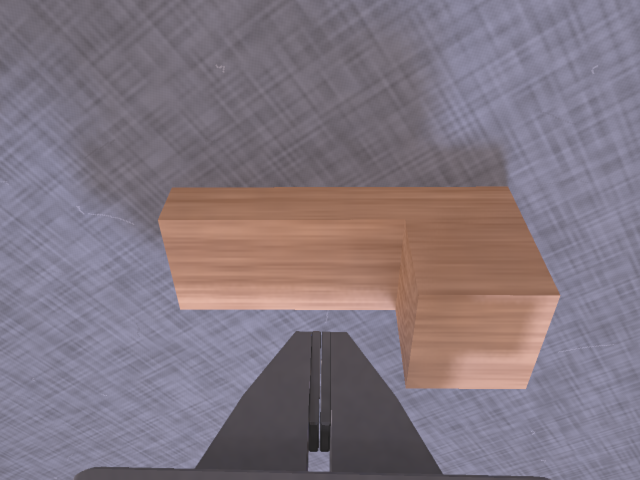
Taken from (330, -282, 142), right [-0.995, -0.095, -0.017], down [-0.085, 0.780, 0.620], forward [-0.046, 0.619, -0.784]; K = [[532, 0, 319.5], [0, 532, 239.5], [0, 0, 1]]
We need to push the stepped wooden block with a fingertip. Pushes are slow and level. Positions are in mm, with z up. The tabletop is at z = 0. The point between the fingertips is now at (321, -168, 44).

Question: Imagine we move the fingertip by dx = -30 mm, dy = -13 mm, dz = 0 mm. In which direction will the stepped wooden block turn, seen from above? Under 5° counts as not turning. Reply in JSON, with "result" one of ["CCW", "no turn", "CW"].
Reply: {"result": "no turn"}

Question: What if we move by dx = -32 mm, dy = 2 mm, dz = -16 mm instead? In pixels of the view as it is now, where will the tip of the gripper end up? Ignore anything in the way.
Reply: (426, 317)

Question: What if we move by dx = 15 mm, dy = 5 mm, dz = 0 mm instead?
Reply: (265, 352)
